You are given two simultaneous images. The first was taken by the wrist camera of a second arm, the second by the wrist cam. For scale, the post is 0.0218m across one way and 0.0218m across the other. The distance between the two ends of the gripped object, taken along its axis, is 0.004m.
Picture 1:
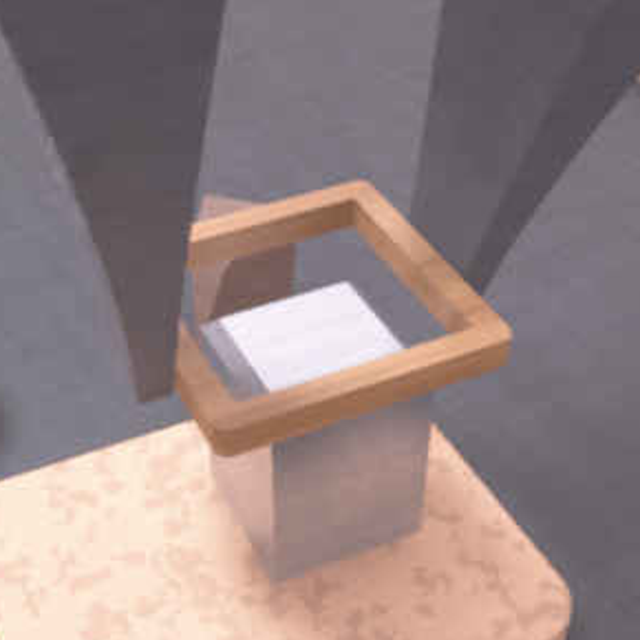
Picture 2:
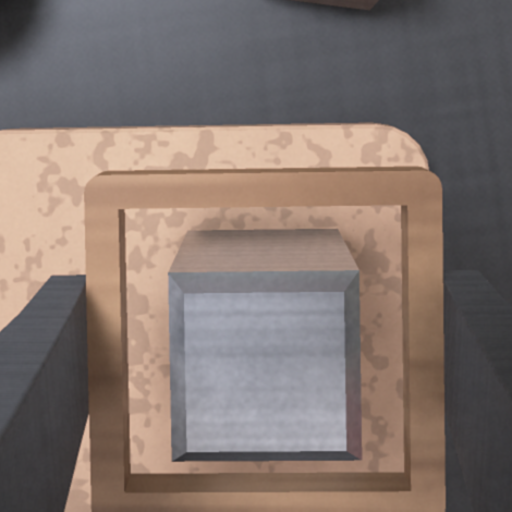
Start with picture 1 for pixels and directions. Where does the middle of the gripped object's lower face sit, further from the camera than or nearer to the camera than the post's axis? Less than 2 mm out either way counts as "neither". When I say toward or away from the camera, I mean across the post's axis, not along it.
further

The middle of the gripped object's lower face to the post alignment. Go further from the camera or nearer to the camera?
nearer

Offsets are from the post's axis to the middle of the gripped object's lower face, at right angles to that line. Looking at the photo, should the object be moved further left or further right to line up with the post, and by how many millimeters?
Further right, 2 mm

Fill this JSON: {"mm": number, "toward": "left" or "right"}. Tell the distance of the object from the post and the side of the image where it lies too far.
{"mm": 2, "toward": "left"}
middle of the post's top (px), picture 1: (314, 339)
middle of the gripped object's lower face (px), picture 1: (300, 319)
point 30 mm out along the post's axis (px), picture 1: (316, 118)
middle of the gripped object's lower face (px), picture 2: (264, 337)
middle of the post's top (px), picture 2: (265, 372)
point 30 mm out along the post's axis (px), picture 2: (267, 502)
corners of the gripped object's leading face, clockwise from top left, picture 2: (91, 170), (433, 165), (437, 503), (99, 505)
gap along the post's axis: 0 mm
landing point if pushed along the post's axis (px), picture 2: (264, 336)
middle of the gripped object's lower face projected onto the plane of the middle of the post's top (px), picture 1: (300, 321)

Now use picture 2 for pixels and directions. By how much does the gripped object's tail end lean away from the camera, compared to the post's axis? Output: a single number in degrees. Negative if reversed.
1

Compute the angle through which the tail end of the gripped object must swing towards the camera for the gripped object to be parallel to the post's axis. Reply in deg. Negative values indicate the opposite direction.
1
